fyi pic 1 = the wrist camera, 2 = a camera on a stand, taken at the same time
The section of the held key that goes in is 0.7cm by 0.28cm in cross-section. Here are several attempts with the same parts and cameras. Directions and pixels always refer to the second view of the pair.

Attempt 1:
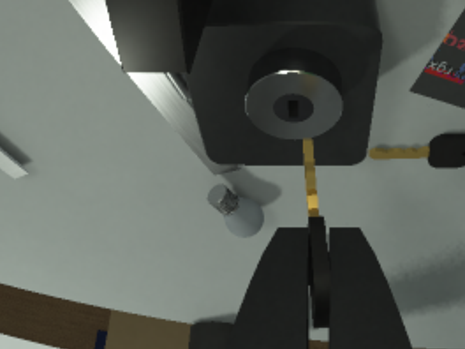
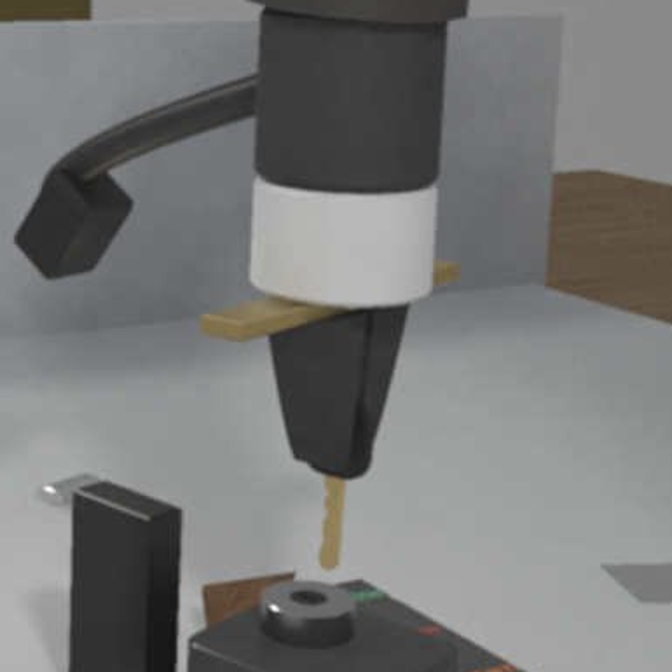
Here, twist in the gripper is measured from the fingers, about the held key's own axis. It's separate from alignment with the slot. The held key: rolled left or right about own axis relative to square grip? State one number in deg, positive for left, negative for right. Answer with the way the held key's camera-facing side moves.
+2

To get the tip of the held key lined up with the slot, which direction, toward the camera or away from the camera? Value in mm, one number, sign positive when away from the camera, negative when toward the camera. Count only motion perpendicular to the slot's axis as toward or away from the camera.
-1.5

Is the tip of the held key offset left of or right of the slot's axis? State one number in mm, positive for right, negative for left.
+6.0

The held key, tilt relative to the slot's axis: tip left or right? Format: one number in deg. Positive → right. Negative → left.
-1

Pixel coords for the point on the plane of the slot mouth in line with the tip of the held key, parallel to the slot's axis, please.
(326, 597)

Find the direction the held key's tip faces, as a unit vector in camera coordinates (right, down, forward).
[-0.05, 0.99, 0.11]

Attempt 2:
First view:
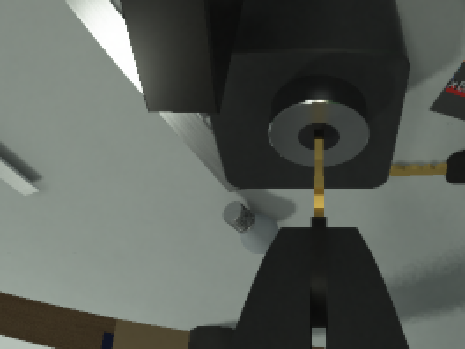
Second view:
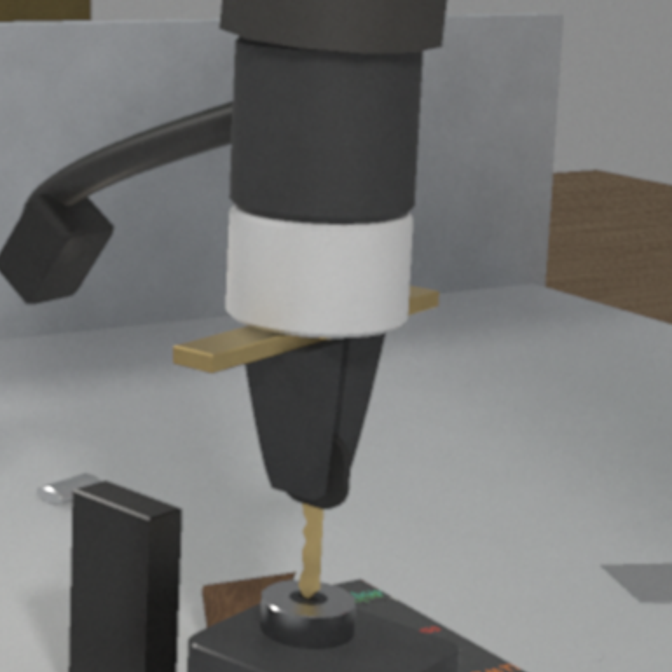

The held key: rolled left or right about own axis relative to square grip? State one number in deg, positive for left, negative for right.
0

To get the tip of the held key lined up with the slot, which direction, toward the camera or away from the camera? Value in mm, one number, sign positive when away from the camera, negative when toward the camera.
0.0

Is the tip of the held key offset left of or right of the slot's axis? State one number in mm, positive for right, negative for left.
0.0

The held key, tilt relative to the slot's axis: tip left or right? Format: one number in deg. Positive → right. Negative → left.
0

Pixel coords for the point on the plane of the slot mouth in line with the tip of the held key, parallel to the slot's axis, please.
(308, 597)

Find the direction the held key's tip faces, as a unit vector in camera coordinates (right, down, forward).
[-0.02, 0.98, 0.17]

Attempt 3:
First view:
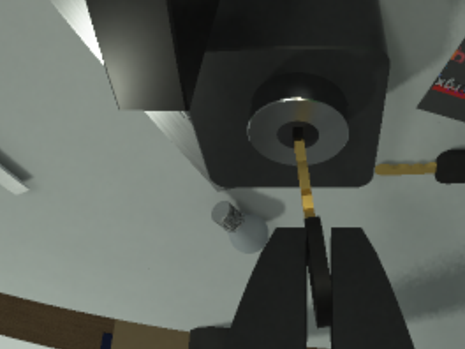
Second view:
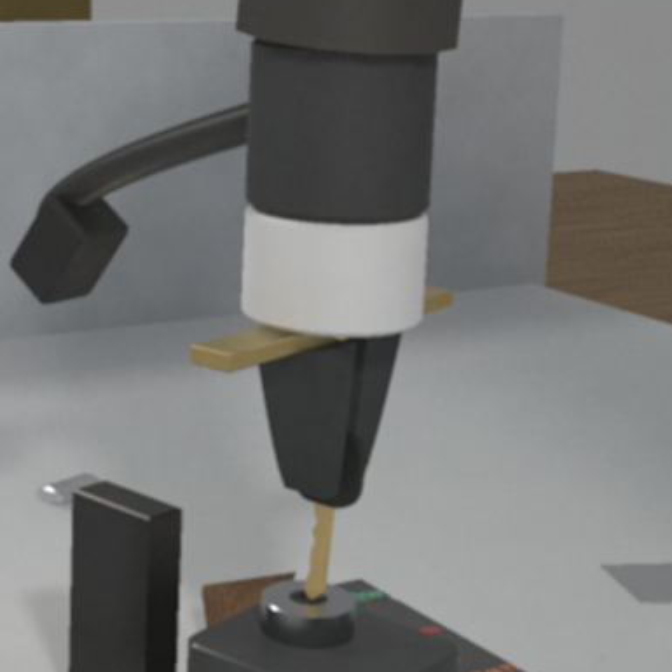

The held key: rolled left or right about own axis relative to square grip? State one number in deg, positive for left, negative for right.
0

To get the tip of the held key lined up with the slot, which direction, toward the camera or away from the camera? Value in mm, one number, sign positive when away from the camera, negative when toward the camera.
+1.0

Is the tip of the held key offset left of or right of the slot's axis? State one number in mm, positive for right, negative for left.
+1.7

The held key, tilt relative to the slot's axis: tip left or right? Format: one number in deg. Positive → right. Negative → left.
-4

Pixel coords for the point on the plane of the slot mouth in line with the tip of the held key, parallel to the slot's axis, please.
(313, 599)

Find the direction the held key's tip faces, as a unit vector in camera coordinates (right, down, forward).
[-0.10, 0.99, 0.07]

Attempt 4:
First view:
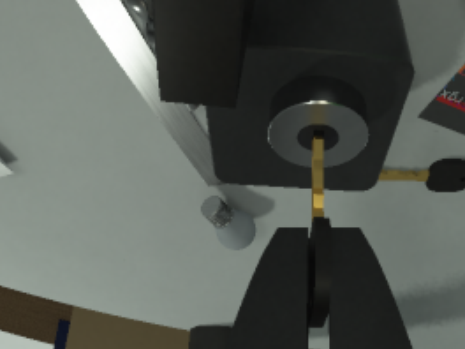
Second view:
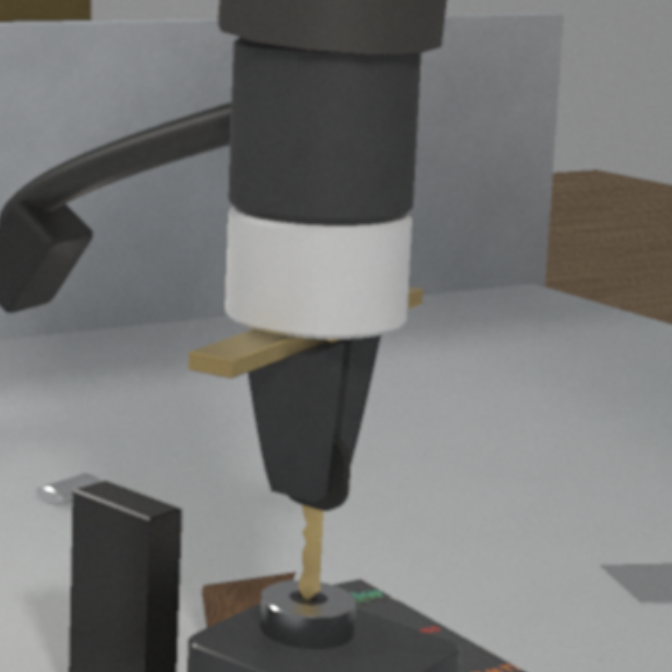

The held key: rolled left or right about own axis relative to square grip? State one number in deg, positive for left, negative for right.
+6

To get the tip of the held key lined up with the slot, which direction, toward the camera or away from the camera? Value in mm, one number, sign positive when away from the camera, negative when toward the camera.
+0.1

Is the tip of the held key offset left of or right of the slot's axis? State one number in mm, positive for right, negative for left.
0.0

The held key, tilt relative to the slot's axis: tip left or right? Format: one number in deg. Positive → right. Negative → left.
0

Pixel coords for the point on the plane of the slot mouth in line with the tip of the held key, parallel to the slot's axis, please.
(308, 597)

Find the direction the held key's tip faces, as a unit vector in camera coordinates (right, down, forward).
[-0.02, 0.98, 0.17]

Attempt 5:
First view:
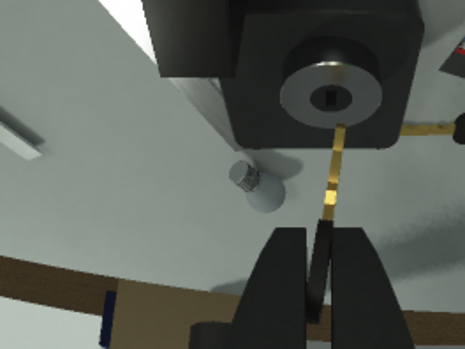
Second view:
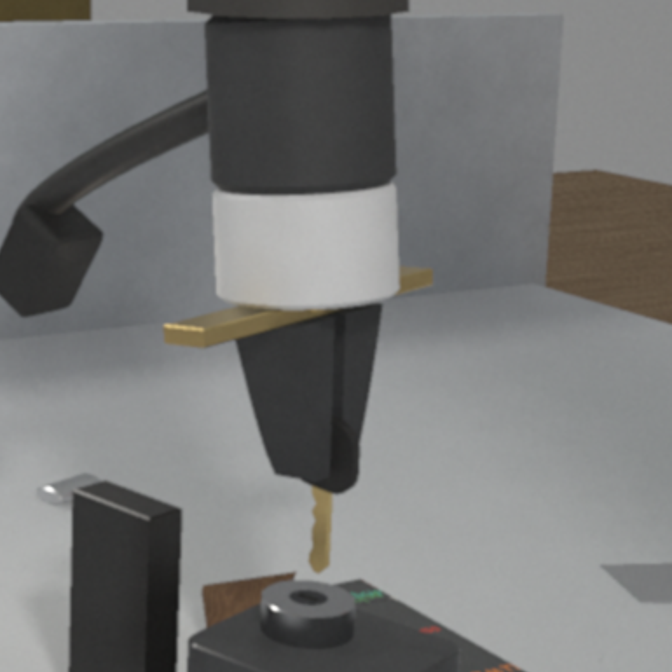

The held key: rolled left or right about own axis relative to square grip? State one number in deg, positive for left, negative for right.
0

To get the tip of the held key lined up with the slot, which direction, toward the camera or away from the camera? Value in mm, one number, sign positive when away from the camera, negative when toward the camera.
-1.7

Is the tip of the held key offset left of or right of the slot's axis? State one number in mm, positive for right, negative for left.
+2.8

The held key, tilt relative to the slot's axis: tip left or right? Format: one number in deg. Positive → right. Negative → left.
0

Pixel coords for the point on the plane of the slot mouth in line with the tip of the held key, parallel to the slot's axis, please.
(317, 596)

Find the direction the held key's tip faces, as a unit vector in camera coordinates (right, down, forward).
[0.02, 0.94, 0.34]
